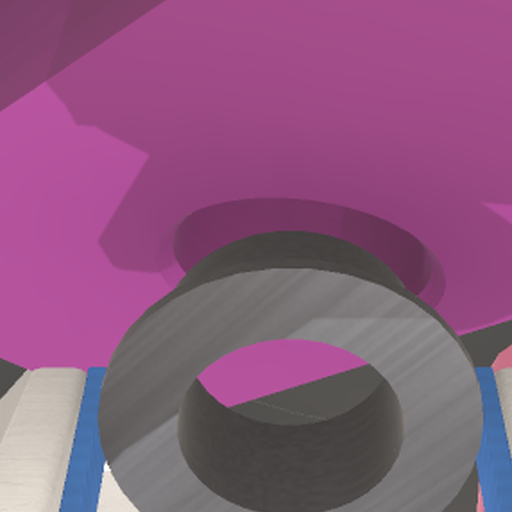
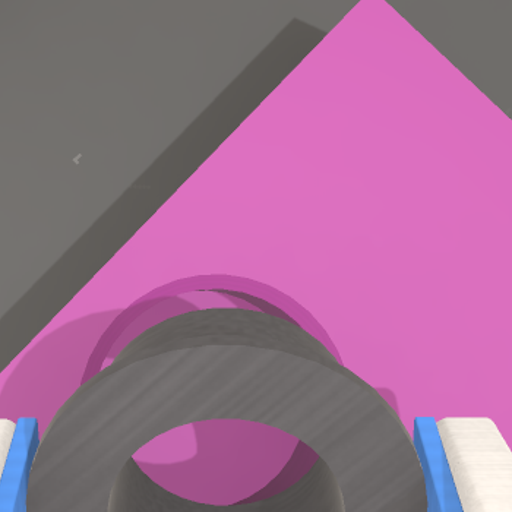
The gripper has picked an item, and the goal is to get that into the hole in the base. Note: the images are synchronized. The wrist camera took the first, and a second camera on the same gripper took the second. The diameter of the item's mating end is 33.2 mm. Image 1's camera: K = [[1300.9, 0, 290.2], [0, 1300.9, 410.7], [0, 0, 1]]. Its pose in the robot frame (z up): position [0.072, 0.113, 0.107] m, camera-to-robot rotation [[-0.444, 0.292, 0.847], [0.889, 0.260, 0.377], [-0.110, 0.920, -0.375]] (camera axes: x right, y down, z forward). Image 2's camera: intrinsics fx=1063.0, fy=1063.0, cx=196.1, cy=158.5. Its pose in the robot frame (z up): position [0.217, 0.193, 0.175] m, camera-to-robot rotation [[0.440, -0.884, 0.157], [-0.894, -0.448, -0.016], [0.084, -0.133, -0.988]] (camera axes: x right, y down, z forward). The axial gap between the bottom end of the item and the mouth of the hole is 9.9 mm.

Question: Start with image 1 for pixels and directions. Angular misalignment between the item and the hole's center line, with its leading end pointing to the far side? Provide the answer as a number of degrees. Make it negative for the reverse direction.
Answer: 30
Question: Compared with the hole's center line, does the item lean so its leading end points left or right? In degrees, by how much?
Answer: 4 deg left
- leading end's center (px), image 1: [290, 344]
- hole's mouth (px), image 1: [299, 275]
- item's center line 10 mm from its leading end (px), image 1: [290, 391]
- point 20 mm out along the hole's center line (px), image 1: [282, 417]
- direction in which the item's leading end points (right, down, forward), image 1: [0.00, -0.62, 0.79]
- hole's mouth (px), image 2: [216, 413]
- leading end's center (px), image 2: [225, 421]
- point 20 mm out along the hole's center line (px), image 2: [233, 431]
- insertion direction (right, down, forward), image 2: [-0.08, 0.13, 0.99]
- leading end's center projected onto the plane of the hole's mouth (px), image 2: [217, 413]
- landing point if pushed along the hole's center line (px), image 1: [299, 275]
